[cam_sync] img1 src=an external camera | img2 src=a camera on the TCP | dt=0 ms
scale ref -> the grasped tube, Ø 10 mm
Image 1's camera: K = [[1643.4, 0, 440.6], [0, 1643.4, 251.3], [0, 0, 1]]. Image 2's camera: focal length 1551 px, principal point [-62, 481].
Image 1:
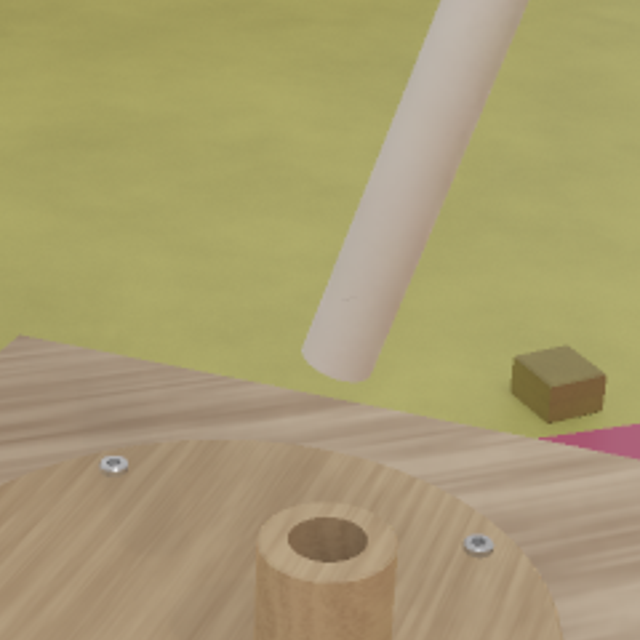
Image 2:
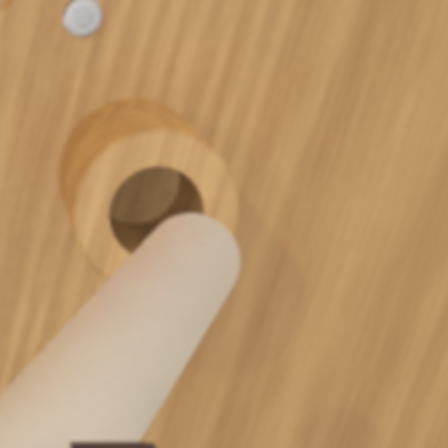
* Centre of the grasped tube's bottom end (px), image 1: [336, 360]
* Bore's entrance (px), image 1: [327, 539]
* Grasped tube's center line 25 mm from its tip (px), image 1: [401, 202]
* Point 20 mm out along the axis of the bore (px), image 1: [334, 417]
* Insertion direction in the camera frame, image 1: [-0.07, 0.91, 0.40]
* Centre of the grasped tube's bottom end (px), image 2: [191, 261]
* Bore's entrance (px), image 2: [156, 213]
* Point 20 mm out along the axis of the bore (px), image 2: [178, 249]
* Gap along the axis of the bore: 29.2 mm
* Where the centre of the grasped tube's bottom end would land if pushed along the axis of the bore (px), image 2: [156, 207]
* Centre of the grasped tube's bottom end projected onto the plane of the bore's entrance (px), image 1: [327, 542]

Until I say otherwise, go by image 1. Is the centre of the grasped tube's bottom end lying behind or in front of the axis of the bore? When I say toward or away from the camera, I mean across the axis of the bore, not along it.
In front

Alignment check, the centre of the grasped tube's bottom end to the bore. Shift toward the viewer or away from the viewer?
Away

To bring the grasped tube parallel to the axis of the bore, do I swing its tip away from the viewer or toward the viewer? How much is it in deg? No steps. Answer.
2 degrees toward

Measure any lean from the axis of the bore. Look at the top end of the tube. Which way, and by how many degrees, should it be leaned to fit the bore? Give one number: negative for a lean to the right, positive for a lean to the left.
+17°

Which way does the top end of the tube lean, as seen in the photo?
Right
